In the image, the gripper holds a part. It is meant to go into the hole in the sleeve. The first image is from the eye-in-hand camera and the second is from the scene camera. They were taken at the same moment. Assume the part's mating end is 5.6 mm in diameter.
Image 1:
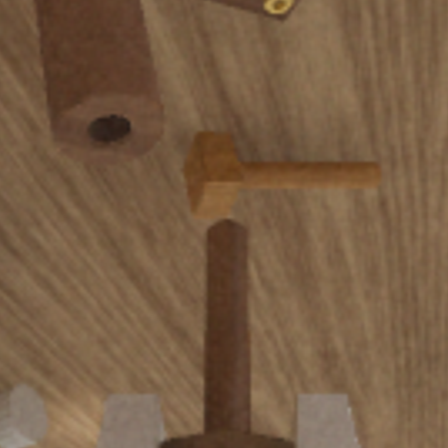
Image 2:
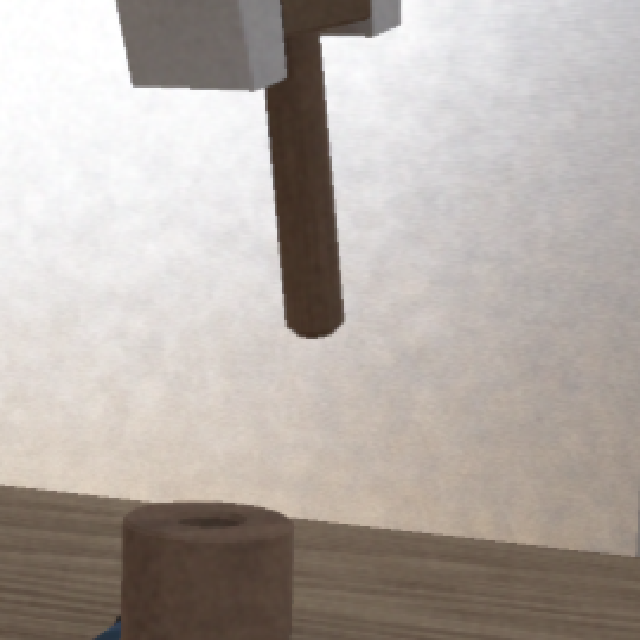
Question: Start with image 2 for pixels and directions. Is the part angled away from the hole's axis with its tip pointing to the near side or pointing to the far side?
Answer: far side
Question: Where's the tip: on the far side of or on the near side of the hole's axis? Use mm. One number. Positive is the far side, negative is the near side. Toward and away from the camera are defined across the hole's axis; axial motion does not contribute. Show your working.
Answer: Image 2: tip at (316, 332), hole at (208, 518)
Image 1: tip at (227, 226), hole at (109, 132)
Let g be the gap along the axis, d the offset away from image 2's camera, and s the offset to the right in image 2
s ≈ 9.6 mm
In image 2 it looks 18.1 mm out along the axis: 0.98 g + 0.22 d = 18.1
In image 1 it looks 13.3 mm across the axis (right is positive): 0.84 d + 0.54 s = 13.3
Solving: g = 16.3 mm, d = 9.7 mm
Answer: +9.7
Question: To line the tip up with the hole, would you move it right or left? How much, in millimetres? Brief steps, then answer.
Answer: Tip at (316, 332), hole at (208, 518)
Gap along the axis ≈ 16.4 mm
Pushed straight in, it lands at (310, 500)
Its miss has a component of 101.4 px right
Scale that way ≈ 10.6 px/mm
Offset = 101.4 / 10.6 = 9.6 mm
Answer: left, 9.6 mm
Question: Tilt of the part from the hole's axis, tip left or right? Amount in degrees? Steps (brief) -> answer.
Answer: Tip at (316, 332)
30 mm back along its center line: (289, 23)
If it were straight, that would be at (326, 15)
The difference has a component of 38.1 px left
At about 10.9 px/mm, that's 38.1 / 10.9 = 3.5 mm
Its back end leans asin(3.5 / 30) = 7° that way, so its tip points right
Answer: right, 7°
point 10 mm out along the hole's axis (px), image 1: (120, 191)
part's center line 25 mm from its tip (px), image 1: (227, 406)
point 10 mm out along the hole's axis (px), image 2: (211, 413)
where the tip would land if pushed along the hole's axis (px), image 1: (204, 130)
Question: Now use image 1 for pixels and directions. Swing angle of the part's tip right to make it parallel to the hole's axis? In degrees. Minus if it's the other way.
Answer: -12
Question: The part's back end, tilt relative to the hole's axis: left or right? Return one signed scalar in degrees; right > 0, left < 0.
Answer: -12
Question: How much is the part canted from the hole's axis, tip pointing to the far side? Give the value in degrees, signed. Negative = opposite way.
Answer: +1
